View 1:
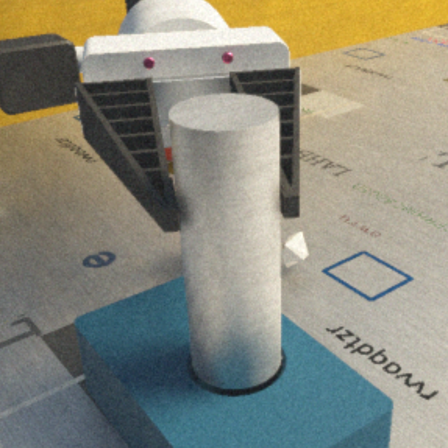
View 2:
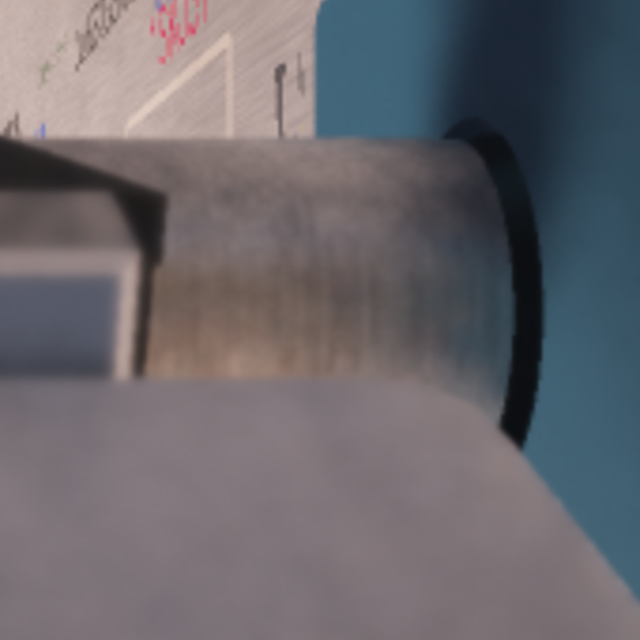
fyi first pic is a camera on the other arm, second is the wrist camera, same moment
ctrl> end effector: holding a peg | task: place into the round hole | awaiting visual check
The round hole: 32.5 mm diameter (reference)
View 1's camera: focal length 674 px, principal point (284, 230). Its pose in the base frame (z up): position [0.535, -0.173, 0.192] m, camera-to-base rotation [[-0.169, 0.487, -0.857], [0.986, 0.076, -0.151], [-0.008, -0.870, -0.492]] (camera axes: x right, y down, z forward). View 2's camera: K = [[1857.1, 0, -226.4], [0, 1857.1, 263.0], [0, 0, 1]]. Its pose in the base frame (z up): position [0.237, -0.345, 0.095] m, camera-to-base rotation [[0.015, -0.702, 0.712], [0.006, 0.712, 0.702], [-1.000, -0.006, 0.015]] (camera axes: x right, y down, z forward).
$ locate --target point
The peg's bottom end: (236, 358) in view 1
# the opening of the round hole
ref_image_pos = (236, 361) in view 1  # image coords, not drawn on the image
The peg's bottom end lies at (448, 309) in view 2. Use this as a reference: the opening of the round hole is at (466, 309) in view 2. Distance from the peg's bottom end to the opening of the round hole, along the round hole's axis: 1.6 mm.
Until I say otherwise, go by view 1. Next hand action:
It's lined up and straight, so push it straight in.
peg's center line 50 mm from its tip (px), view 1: (230, 236)
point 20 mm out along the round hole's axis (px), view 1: (234, 315)
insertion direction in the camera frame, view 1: [0.01, 0.87, 0.49]
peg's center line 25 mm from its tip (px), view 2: (175, 307)
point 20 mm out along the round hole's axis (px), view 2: (248, 308)
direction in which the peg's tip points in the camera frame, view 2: [1.00, 0.01, -0.02]
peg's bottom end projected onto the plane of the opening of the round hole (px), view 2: (466, 309)
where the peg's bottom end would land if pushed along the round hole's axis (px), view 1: (237, 361)
